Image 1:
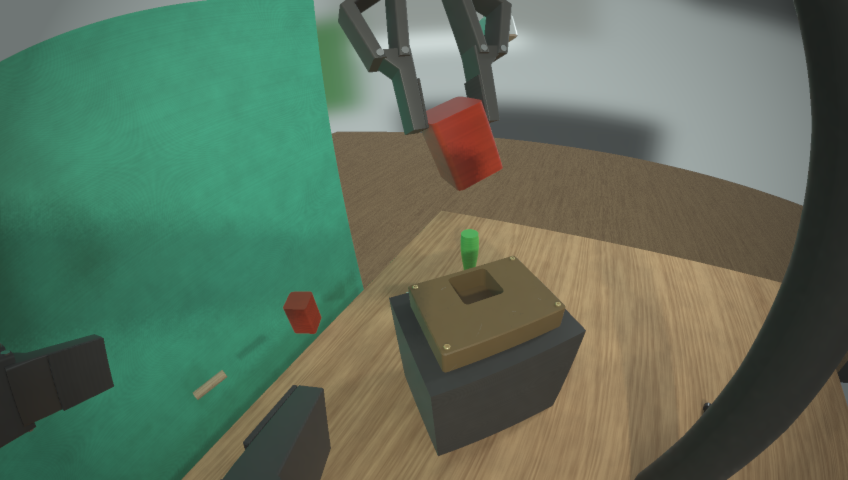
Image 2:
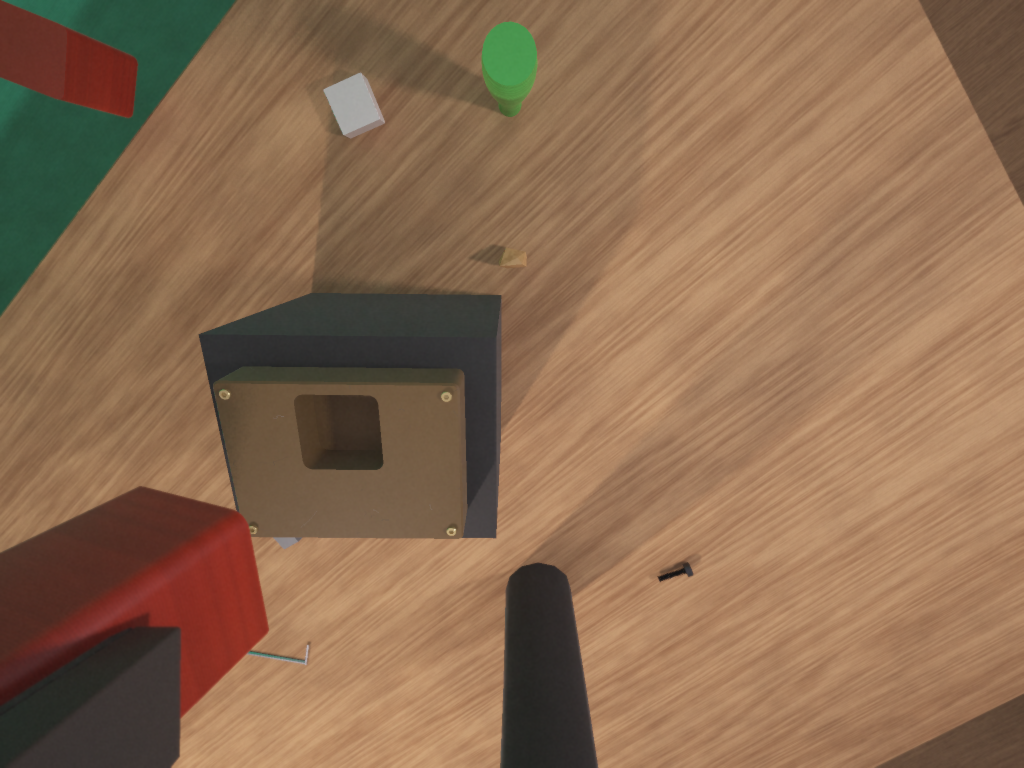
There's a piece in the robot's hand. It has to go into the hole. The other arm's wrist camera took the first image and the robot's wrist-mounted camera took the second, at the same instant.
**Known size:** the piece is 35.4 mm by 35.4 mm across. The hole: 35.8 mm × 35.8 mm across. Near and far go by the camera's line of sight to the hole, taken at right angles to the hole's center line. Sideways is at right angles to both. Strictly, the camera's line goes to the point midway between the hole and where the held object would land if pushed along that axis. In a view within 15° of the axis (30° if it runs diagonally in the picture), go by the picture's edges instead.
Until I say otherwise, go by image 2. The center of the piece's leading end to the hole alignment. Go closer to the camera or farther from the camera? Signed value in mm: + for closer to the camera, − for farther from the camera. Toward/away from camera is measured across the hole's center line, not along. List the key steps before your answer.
Image 2: leading end at (201, 561), hole at (339, 433)
Image 1: leading end at (470, 171), hole at (475, 285)
Let g be the gap along the axis, d the offset away from image 2's camera, and s the offset to the right in image 2
s ≈ -6.7 mm
In image 2 it looks 42.2 mm out along the axis: 0.53 g + 0.85 d + 0.02 s = 42.2
In image 1 it looks 77.4 mm out along the axis: 0.76 g - 0.63 d - 0.15 s = 77.4
Solving: g = 93.5 mm, d = -8.5 mm
=> -8.5
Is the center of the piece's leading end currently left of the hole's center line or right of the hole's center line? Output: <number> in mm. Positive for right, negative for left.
-6.7
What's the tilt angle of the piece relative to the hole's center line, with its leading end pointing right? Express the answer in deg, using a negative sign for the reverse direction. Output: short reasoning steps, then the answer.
Leading end at (201, 561)
30 mm back along its center line: (49, 667)
If it were straight, that would be at (96, 677)
The difference has a component of 45.0 px left
At about 5.97 px/mm, that's 45.0 / 5.97 = 7.5 mm
Its tail end leans asin(7.5 / 30) = 14° that way, so its leading end points right
=> 14
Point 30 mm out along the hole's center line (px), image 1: (476, 255)
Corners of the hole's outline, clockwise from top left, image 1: (447, 278), (484, 267), (505, 292), (465, 305)
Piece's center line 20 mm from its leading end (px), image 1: (461, 146)
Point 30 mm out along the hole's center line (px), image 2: (311, 468)
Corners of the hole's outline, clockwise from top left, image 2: (292, 394), (377, 395), (384, 470), (303, 469)
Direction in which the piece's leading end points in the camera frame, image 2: [0.32, -0.30, 0.90]
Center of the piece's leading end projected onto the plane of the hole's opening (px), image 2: (337, 410)
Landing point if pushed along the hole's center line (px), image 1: (470, 277)
